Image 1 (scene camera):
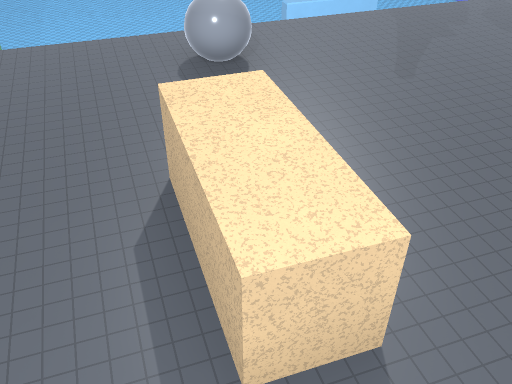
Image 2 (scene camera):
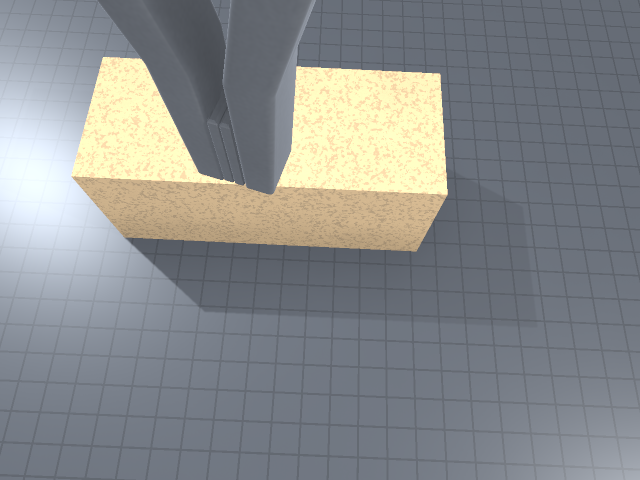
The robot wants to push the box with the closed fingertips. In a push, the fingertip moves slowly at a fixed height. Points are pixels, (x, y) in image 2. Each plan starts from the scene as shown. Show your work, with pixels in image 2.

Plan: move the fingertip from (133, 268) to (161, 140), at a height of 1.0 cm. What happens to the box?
Center of mass: (271, 161)
Looking along the push, its line passes 6.8 cm left of the center of mass.
Pushing on the left turns it clockwise.
Answer: It slides, and turns clockwise by about 35° (seen from above).

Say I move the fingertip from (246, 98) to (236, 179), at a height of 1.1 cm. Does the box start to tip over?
Center of mass: (271, 161)
The push is 1.1 cm up, and the edge of the base is 3.5 cm past the center of mass.
Tipping takes table friction over about 3.2, and most tables have less.
Answer: No

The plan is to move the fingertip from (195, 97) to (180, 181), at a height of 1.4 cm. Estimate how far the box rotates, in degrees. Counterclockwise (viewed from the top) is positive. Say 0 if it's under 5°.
Center of mass: (271, 161)
Looking along the push, its line passes 5.0 cm right of the center of mass.
Pushing on the right turns it counterclockwise.
Answer: 26

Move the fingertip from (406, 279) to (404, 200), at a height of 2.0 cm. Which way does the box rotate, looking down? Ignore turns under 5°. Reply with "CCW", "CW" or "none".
Center of mass: (271, 161)
Looking along the push, its line passes 7.1 cm right of the center of mass.
Pushing on the right turns it counterclockwise.
Answer: CCW

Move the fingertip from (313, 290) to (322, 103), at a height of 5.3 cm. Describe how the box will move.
Center of mass: (271, 161)
Looking along the push, its line passes 2.5 cm right of the center of mass.
Pushing on the right turns it counterclockwise.
Answer: It slides, and turns counterclockwise by about 35° (seen from above).

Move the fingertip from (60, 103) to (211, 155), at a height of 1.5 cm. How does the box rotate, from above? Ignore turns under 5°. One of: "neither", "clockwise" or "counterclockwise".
Center of mass: (271, 161)
Looking along the push, its line passes 0.1 cm left of the center of mass.
That leaves almost no lever to turn it.
Answer: neither
